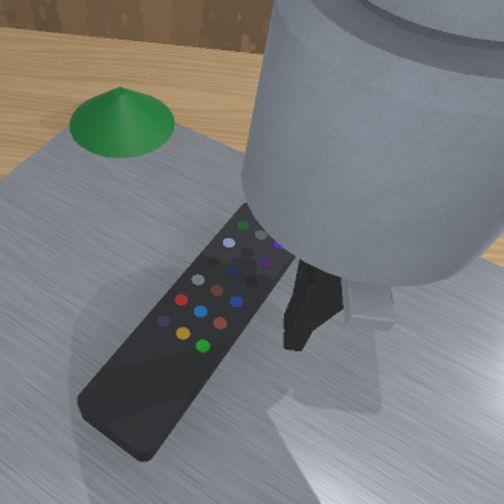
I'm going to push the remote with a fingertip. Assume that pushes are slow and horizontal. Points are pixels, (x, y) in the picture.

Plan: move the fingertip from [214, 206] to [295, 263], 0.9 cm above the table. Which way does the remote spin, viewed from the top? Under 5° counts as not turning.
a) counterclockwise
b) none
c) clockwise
c
